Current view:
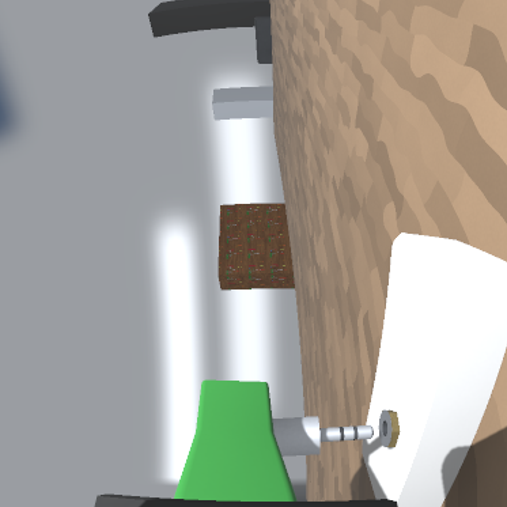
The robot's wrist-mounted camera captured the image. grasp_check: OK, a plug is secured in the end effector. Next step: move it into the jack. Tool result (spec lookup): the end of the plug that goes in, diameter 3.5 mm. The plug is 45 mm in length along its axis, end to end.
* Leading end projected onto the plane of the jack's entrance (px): [386, 431]
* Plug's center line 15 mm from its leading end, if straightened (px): [315, 433]
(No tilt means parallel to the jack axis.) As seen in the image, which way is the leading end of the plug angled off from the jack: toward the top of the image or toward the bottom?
top
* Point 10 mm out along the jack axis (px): [348, 429]
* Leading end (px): [372, 431]
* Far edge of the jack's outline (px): [382, 428]
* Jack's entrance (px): [385, 428]
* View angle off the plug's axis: 77 degrees
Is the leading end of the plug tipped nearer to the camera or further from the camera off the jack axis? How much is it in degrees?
6 degrees nearer
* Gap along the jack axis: 3.7 mm
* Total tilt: 6 degrees
